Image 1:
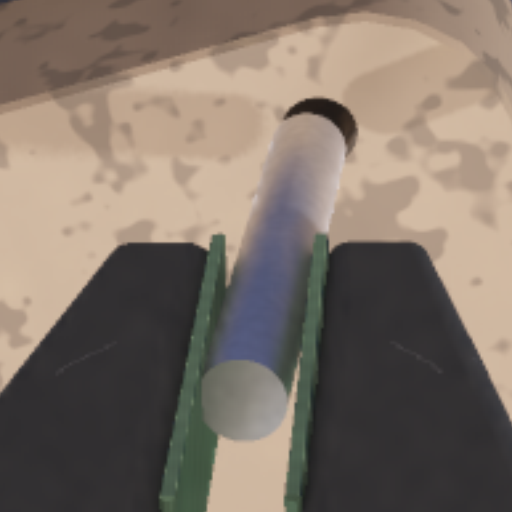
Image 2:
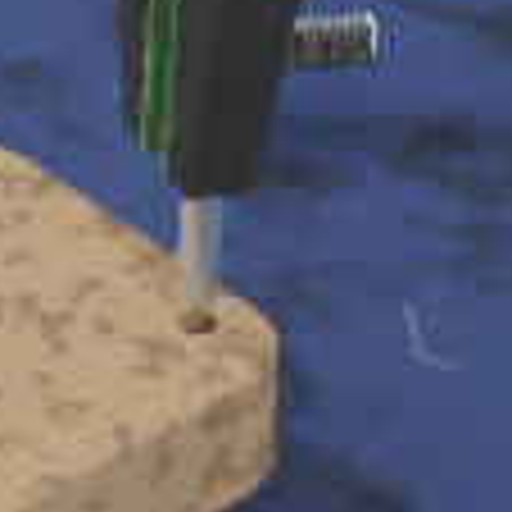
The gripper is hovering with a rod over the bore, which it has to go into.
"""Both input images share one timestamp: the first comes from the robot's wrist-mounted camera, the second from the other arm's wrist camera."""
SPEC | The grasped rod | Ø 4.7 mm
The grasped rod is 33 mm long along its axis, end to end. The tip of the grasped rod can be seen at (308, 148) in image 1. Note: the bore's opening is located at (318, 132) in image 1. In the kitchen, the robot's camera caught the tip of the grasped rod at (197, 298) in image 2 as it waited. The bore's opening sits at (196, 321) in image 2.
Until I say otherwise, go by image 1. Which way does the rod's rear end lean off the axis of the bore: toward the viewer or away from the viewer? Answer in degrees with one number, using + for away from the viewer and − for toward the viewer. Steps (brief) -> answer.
Tip at (308, 148)
30 mm back along its center line: (248, 375)
If it were straight, that would be at (280, 421)
The difference has a component of 41.0 px toward the viewer
At about 16.05 px/mm, that's 41.0 / 16.05 = 2.6 mm
Its rear end leans asin(2.6 / 30) = 5° that way, so its tip points away from the viewer
Answer: -5
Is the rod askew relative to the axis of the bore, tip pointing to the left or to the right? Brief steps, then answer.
Tip at (308, 148)
30 mm back along its center line: (248, 375)
If it were straight, that would be at (280, 421)
The difference has a component of 35.9 px to the left
At about 19.1 px/mm, that's 35.9 / 19.1 = 1.9 mm
Its rear end leans asin(1.9 / 30) = 4° that way, so its tip points to the right
Answer: Right
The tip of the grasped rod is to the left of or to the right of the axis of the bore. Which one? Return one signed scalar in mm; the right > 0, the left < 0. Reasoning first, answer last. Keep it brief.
Tip at (308, 148), bore at (318, 132)
Gap along the axis ≈ 2.9 mm
Pushed straight in, it lands at (310, 127)
Its miss has a component of 8.9 px to the left
Scale that way ≈ 15.7 px/mm
Offset = 8.9 / 15.7 = 0.6 mm
Answer: -0.6
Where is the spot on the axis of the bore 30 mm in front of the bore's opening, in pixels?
(293, 396)
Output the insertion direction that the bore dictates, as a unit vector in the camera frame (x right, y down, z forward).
[0.01, -0.44, 0.90]
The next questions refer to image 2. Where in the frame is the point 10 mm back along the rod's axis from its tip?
(202, 218)
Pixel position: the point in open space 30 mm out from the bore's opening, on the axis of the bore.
(195, 82)
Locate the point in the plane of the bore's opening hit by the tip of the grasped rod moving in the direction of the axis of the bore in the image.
(197, 318)
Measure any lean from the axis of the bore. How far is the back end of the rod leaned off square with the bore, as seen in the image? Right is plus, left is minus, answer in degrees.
3°
